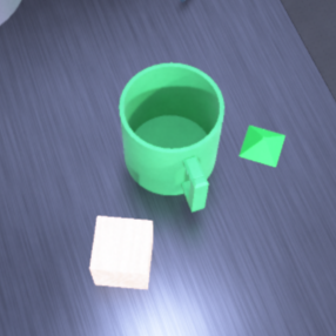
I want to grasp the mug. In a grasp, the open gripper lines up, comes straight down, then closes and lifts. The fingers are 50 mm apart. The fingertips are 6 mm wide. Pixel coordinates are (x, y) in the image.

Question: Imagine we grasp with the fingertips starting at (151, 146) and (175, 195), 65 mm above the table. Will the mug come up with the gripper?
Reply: Yes.
